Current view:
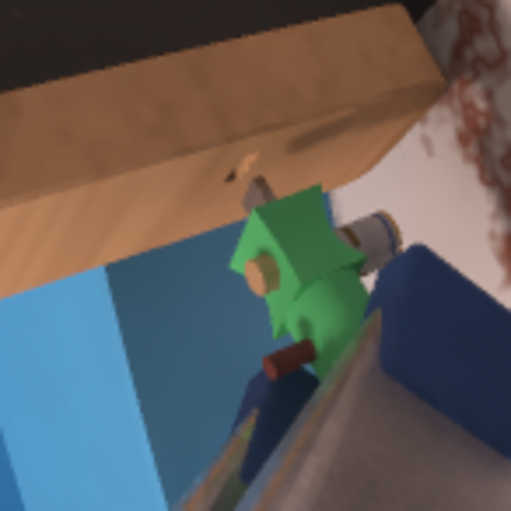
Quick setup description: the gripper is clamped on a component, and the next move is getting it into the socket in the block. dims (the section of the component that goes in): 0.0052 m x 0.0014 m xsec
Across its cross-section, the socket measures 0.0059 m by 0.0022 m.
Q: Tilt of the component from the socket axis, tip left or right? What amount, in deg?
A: Left, 4°

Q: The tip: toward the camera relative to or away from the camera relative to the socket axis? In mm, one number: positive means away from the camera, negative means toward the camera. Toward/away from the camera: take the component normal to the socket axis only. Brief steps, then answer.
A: Tip at x=251, y=189, socket at x=241, y=168
Gap along the axis ≈ 2.6 mm
Pushed straight in, it lands at x=241, y=168
Its miss has a component of 0.0 px away from the camera
Scale that way ≈ 2.86 px/mm
Offset = 0.0 / 2.86 = 0.0 mm
Answer: 0.0
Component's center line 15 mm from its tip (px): x=325, y=307
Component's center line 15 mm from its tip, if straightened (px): x=319, y=316
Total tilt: 8°
